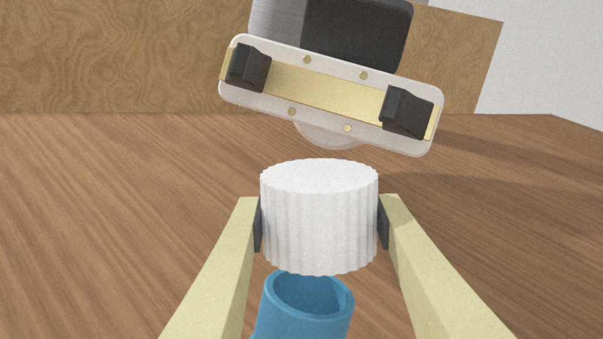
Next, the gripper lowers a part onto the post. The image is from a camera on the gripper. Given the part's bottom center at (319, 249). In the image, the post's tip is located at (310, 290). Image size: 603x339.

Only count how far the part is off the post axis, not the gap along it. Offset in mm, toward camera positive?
-2 mm
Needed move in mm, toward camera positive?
2 mm
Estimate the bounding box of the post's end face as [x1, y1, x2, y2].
[266, 266, 353, 319]
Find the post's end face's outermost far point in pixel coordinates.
(315, 269)
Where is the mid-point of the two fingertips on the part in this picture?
(318, 206)
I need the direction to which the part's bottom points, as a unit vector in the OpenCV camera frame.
[0.02, 0.96, 0.28]
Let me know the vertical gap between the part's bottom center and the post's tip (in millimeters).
14
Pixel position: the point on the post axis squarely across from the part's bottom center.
(320, 252)
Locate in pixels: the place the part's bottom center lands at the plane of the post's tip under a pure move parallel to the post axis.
(310, 287)
